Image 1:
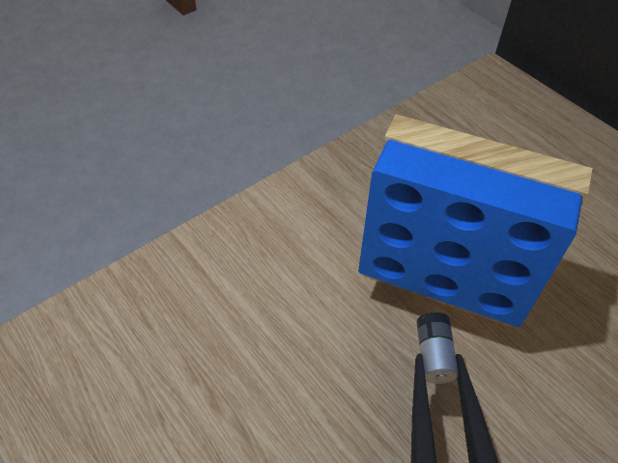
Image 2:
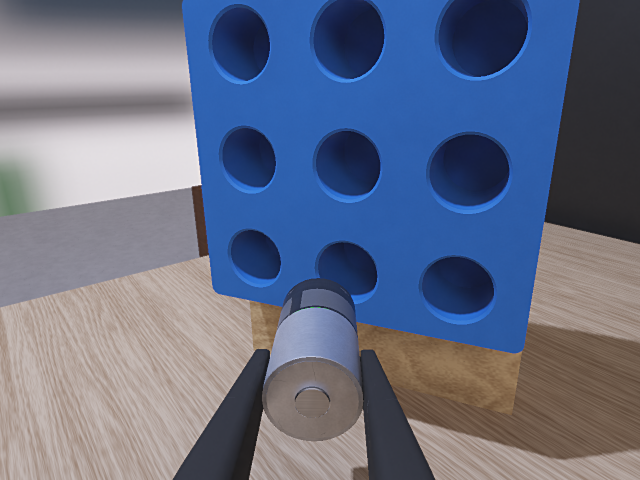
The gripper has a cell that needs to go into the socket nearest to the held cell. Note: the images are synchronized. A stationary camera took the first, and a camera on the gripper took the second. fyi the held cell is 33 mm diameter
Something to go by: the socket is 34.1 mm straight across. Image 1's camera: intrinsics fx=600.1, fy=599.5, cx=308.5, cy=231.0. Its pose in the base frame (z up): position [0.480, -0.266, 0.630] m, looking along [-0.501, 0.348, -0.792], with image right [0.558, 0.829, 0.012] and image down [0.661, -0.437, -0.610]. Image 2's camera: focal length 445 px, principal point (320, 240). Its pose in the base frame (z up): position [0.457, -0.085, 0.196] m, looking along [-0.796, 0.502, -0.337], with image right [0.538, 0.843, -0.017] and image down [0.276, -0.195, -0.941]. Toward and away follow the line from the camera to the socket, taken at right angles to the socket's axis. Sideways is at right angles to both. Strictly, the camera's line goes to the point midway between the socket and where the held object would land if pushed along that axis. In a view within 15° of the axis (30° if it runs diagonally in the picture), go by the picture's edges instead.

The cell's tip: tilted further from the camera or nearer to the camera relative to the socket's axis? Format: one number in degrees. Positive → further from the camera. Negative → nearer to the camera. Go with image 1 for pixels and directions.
1
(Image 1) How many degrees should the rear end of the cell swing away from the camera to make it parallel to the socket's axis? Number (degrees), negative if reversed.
1
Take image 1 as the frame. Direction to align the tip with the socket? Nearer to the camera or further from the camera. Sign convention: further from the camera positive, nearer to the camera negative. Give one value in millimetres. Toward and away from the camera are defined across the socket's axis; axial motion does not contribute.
-0.5
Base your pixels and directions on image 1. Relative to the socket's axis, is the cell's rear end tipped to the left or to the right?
Right
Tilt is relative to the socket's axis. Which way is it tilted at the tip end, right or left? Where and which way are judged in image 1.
left
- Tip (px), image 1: (433, 320)
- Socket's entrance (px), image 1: (441, 285)
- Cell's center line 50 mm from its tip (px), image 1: (439, 366)
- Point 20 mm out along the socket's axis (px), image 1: (436, 300)
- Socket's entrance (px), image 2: (345, 273)
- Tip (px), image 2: (318, 311)
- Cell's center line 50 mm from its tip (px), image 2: (313, 379)
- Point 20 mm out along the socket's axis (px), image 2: (331, 288)
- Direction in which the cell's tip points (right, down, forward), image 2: [0.03, -0.32, 0.95]
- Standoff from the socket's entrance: 43.3 mm
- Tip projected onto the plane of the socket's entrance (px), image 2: (351, 274)
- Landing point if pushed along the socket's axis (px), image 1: (443, 286)
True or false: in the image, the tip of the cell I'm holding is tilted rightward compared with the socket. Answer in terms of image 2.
False
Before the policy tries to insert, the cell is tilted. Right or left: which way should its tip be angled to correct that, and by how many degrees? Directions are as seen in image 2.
Right, 17 degrees
